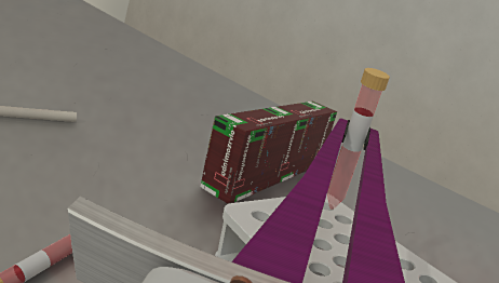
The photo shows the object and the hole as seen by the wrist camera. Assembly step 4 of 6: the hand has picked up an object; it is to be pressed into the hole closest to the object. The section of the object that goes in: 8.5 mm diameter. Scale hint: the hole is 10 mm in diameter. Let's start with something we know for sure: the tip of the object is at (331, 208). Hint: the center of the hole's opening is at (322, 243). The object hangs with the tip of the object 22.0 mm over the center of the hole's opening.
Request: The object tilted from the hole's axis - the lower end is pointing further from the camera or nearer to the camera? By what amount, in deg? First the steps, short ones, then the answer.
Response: If it were straight, the object would be seen about 64° from end-on
It's seen about 56° from end-on
Its top leans 64 - 56 = 8° nearer to the camera, so its lower end points further from the camera
Final answer: 8° further
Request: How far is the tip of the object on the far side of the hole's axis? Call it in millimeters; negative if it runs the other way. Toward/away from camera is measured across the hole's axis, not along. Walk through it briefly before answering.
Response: Lower end at (331, 208), hole at (322, 243)
Gap along the axis ≈ 22.0 mm
Pushed straight in, it lands at (319, 246)
Its miss has a component of 3.5 px nearer to the camera
Scale that way ≈ 1.04 px/mm
Offset = 3.5 / 1.04 = 3.4 mm
Final answer: -3.4
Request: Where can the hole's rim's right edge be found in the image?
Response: (331, 247)
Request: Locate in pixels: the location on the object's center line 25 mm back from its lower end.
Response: (346, 162)
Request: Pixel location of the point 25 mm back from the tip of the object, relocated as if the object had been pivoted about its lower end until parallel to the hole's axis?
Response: (347, 159)
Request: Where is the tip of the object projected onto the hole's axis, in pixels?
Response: (334, 205)
